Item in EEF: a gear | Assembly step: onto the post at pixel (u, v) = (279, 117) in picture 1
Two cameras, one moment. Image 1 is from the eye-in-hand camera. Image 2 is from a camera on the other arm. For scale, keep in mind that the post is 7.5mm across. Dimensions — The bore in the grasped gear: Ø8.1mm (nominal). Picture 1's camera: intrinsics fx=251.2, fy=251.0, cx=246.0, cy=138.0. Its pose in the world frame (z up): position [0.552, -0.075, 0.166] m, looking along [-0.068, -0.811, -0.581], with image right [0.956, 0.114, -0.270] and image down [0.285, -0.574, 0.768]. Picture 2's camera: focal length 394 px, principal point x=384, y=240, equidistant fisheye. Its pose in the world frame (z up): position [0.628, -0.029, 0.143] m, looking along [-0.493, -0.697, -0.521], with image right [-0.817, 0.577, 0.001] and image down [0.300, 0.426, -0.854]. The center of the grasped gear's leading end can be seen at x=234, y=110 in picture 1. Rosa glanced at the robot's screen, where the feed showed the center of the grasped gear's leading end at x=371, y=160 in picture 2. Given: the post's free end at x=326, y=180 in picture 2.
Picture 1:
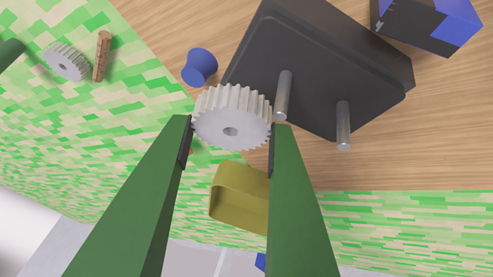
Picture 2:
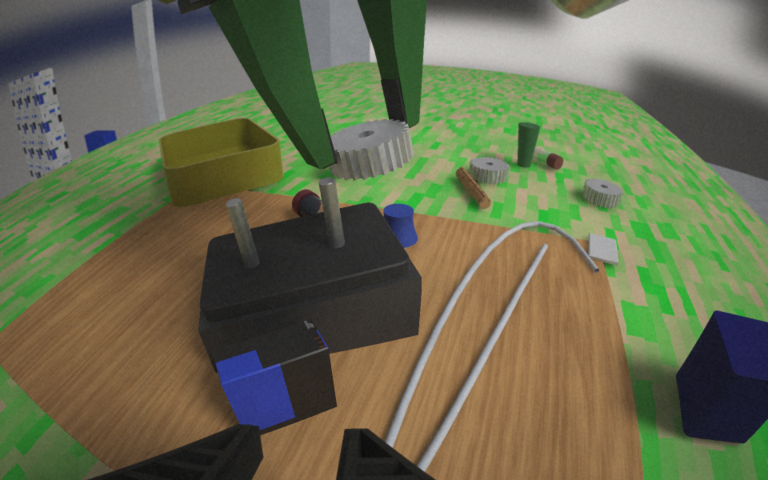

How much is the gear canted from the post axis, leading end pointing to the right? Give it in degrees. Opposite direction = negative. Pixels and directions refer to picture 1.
-7

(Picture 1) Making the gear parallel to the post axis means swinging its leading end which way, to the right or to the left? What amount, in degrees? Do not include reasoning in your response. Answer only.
Right, 7 degrees

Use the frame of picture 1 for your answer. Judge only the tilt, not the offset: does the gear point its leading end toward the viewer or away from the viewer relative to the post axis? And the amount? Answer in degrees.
Toward, 3 degrees

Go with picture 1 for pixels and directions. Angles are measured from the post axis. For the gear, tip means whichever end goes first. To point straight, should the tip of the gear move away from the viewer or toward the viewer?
away

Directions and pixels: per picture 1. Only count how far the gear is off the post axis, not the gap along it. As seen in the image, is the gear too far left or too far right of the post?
Too far left

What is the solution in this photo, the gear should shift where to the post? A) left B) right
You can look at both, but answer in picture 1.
B

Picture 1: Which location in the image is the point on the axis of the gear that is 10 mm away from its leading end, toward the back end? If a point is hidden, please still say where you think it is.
x=231, y=126

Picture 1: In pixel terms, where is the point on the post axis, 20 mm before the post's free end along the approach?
x=274, y=149

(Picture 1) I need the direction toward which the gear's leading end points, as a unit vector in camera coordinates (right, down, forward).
[0.09, -0.85, 0.52]

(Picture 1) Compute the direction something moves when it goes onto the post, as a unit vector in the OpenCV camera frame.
[0.19, -0.80, 0.56]

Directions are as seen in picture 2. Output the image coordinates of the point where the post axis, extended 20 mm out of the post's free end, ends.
x=320, y=137

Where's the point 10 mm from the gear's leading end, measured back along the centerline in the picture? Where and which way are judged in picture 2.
x=367, y=140

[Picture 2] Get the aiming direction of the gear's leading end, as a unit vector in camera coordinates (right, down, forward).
[0.20, 0.81, 0.55]

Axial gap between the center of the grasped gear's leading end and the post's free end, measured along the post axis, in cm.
0.26 cm

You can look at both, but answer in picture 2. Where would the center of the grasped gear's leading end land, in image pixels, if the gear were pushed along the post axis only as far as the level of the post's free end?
x=372, y=165

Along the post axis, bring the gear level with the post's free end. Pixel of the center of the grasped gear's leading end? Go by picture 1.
x=235, y=106

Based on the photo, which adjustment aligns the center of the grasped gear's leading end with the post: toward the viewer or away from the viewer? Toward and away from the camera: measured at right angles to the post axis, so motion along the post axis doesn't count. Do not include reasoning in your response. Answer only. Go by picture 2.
Toward

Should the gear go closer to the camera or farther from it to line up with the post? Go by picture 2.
Closer
